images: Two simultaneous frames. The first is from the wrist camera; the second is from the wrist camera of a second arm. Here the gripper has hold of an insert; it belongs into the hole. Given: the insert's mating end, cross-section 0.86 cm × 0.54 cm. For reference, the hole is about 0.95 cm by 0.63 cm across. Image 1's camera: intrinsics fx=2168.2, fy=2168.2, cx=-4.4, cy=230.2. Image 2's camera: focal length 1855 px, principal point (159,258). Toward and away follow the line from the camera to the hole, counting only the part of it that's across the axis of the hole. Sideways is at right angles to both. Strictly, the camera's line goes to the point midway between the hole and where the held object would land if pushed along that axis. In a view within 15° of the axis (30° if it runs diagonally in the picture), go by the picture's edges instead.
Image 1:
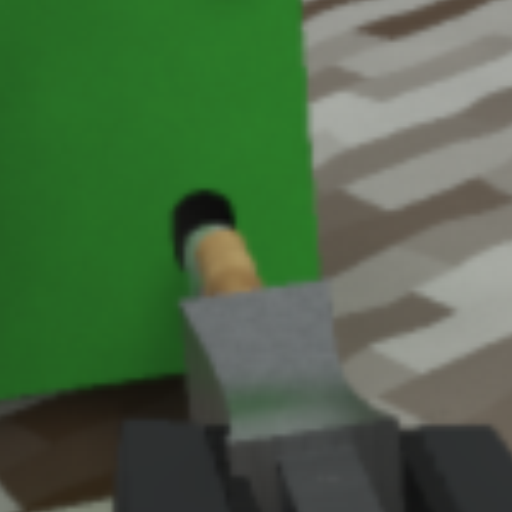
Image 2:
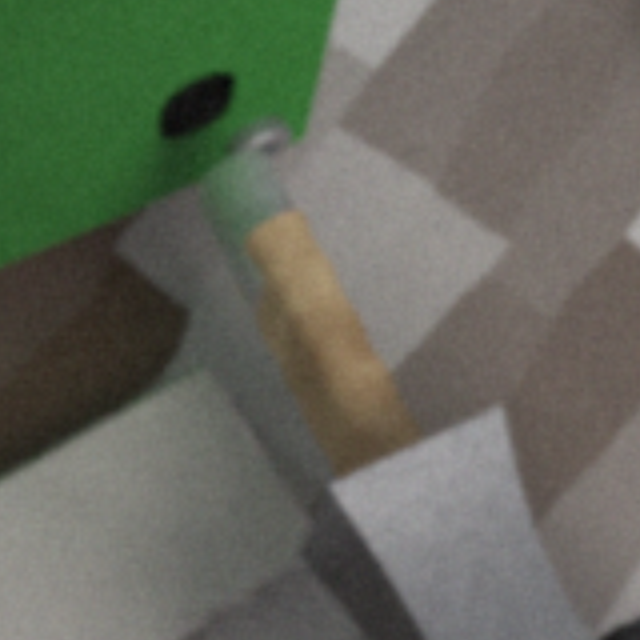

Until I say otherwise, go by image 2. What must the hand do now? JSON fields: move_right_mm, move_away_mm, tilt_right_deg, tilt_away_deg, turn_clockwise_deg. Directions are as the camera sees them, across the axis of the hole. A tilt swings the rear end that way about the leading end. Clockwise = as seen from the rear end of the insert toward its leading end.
{"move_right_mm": 0.3, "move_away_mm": -0.3, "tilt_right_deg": 0, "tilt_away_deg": 0, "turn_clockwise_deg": 0}
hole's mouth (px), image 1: (204,234)
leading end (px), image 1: (213,264)
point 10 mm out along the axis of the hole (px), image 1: (221,278)
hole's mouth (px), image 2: (196,106)
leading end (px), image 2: (230,178)
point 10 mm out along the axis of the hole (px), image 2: (256,218)
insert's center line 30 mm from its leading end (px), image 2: (423,543)
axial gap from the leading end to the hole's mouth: 6.2 mm
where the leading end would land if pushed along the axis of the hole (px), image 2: (194,109)
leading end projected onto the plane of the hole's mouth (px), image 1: (202,237)
